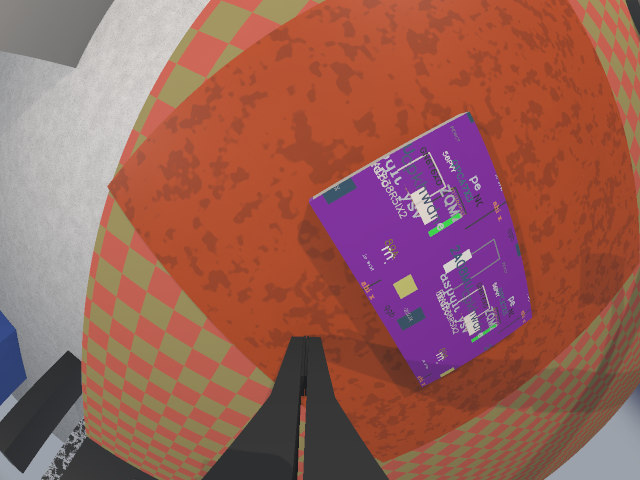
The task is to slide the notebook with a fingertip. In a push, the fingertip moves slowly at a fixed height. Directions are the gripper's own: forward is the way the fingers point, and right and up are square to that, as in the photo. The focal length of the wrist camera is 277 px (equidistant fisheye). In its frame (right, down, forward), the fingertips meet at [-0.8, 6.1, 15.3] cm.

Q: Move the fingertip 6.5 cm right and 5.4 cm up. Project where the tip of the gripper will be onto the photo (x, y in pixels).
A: [431, 260]

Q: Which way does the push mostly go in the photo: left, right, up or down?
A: right

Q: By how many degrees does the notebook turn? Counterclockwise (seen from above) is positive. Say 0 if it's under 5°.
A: -18

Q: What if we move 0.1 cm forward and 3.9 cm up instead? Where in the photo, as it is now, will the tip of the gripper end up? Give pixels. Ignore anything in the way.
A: [306, 286]

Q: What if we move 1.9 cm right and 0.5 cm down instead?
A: [338, 352]

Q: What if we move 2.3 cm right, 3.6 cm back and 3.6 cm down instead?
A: [345, 430]

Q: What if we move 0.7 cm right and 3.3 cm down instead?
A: [316, 384]
